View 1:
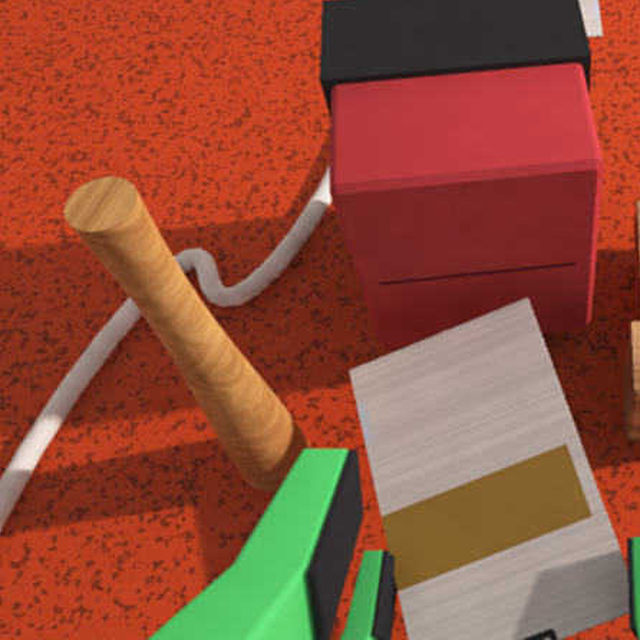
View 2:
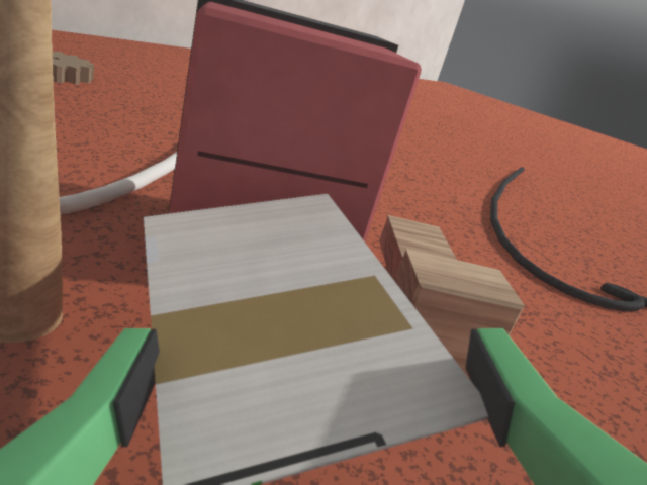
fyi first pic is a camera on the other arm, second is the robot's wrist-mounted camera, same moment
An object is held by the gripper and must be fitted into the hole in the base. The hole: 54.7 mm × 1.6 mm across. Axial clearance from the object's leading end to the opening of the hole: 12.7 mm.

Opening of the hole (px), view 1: [478, 273]
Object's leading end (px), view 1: [438, 334]
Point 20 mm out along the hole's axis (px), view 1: [484, 334]
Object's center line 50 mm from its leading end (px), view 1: [486, 502]
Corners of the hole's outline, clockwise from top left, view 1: [382, 281], [573, 262], [573, 265], [383, 285]
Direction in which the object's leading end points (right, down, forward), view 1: [-0.29, -0.81, 0.51]
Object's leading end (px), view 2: [240, 205]
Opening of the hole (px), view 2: [286, 170]
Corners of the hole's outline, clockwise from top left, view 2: [200, 151], [366, 183], [364, 188], [199, 156]
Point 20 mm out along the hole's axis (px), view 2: [292, 194]
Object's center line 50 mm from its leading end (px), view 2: [285, 312]
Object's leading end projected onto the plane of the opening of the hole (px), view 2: [239, 189]
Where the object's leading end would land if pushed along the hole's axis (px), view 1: [435, 296]
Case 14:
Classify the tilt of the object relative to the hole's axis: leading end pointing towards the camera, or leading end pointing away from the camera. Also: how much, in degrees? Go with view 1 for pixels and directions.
Towards, 1 degree
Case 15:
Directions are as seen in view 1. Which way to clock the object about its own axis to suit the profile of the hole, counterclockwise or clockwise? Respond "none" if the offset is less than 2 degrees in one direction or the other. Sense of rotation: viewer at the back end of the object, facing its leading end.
Clockwise
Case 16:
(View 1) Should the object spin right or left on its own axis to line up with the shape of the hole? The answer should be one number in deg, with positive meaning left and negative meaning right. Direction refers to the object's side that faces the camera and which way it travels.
-14
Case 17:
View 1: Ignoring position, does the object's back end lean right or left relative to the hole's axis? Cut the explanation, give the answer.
Right
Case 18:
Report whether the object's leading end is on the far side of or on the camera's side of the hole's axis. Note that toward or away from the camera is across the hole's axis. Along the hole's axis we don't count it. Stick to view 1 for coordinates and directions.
Far side
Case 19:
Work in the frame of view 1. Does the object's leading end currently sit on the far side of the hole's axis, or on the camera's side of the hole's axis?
Far side
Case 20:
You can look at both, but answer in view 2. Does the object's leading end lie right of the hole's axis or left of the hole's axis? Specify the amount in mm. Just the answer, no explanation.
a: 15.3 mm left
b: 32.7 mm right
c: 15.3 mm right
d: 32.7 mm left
a
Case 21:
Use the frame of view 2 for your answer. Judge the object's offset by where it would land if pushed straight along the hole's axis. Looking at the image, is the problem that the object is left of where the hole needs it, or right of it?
It's left of it.
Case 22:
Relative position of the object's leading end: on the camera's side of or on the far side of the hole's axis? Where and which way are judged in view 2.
Far side
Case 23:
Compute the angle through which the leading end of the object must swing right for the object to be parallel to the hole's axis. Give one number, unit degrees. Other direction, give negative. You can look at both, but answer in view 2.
+9
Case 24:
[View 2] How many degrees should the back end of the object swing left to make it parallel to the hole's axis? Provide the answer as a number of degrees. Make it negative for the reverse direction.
+9
